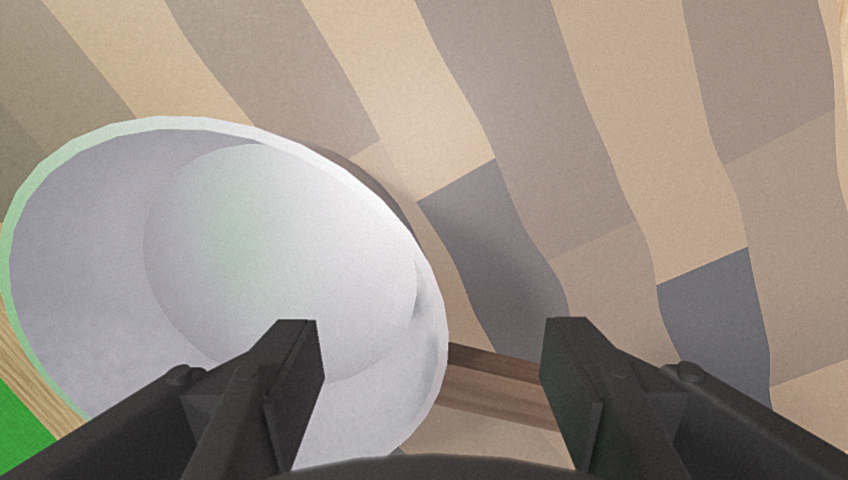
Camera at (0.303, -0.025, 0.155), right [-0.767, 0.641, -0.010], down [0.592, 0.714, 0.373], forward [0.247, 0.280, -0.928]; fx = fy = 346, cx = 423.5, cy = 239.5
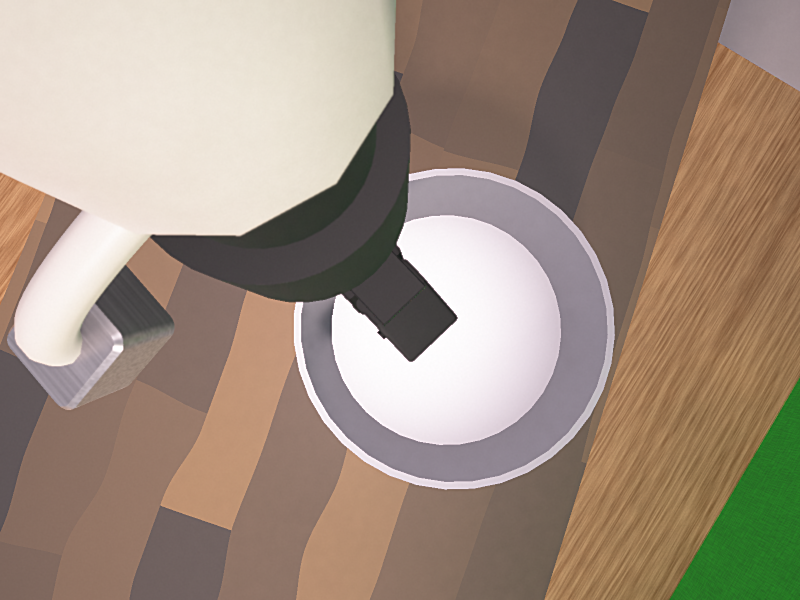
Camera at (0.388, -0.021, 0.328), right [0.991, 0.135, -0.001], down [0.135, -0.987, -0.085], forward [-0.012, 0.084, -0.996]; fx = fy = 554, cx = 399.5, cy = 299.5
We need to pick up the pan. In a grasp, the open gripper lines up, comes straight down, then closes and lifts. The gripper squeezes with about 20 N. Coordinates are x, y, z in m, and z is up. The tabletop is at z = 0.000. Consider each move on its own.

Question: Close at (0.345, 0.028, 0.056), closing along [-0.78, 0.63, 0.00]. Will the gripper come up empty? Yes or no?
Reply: Yes

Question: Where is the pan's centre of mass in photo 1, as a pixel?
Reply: (283, 300)

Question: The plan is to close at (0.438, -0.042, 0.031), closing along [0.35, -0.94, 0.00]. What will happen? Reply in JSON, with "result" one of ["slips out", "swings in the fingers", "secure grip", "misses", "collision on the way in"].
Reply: {"result": "collision on the way in"}
